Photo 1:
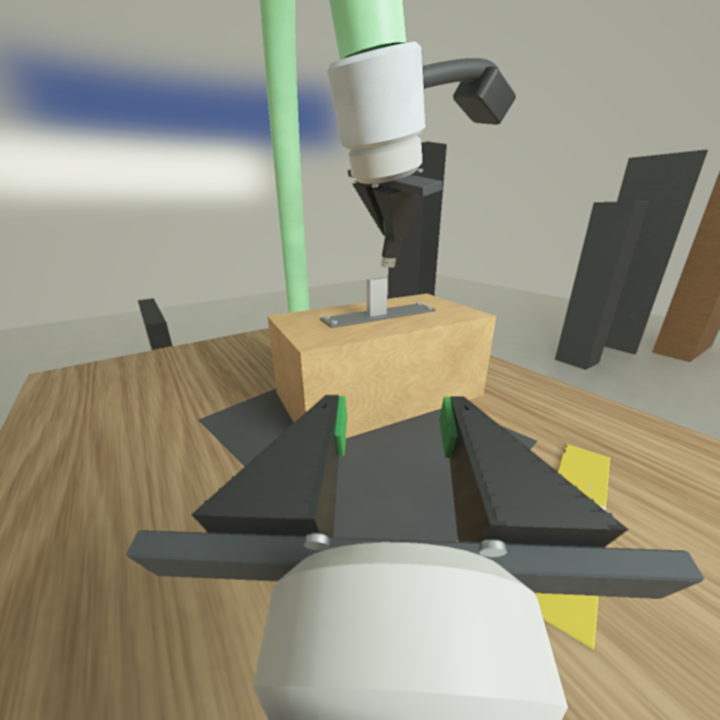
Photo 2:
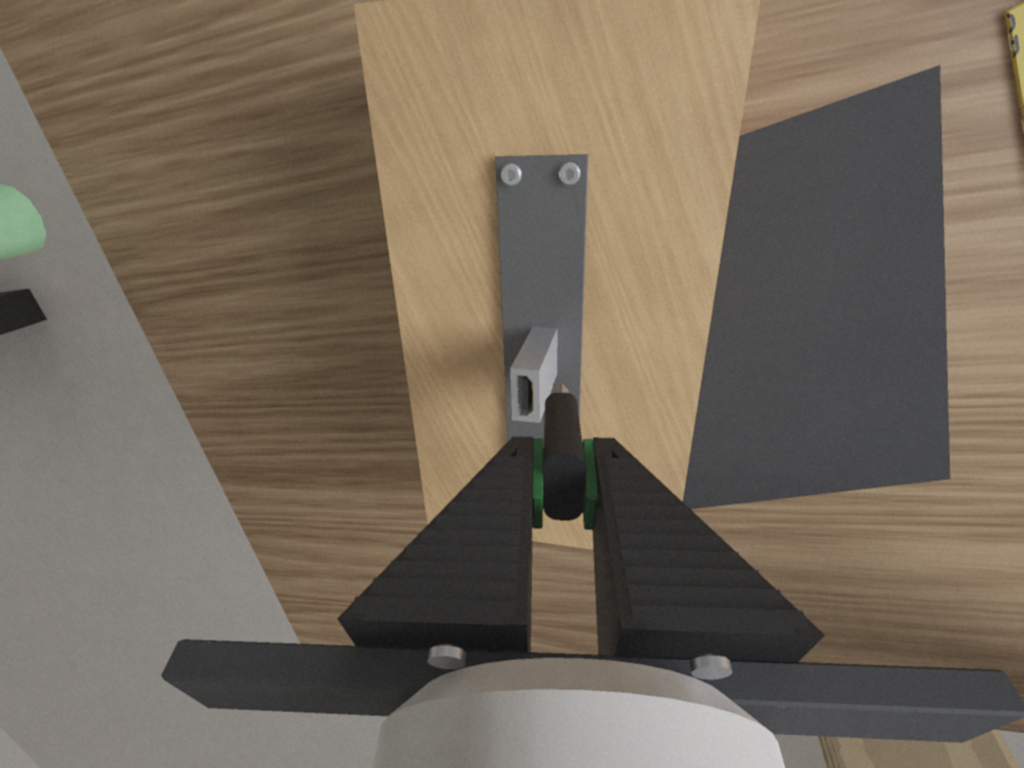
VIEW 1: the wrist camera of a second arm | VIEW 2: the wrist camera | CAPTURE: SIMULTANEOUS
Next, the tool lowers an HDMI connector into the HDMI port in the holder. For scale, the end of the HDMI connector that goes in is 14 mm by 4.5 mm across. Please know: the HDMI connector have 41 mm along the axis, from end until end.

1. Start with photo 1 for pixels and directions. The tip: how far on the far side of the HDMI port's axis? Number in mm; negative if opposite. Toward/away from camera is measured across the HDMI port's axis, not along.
-9
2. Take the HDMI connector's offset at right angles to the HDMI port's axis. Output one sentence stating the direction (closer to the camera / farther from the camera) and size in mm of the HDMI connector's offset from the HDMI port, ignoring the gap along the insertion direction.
The HDMI connector is 9 mm closer to the camera.
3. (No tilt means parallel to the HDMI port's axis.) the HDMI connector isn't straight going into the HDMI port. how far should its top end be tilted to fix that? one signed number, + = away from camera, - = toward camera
+5°
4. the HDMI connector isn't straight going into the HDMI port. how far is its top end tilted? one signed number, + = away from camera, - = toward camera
-5°
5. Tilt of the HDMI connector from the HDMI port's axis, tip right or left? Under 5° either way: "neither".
left
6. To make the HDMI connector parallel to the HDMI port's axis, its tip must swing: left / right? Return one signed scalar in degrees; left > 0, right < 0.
-9
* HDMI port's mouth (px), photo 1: (376, 278)
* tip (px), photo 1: (387, 266)
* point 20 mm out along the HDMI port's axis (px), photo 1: (376, 258)
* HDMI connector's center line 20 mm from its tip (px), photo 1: (391, 245)
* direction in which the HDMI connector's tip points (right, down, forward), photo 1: [-0.14, 0.86, 0.49]
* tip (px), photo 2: (560, 406)
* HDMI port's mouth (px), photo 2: (525, 396)
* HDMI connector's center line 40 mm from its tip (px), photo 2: (563, 485)
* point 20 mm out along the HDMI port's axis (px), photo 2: (510, 429)
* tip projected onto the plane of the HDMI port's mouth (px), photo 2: (566, 385)
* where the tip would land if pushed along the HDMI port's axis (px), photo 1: (387, 280)
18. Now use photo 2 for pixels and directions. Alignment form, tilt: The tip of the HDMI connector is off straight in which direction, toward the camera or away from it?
The tip is off straight by 8° away from the camera.
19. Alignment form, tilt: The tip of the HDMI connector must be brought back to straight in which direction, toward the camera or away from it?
The tip must be brought back 8° toward the camera.
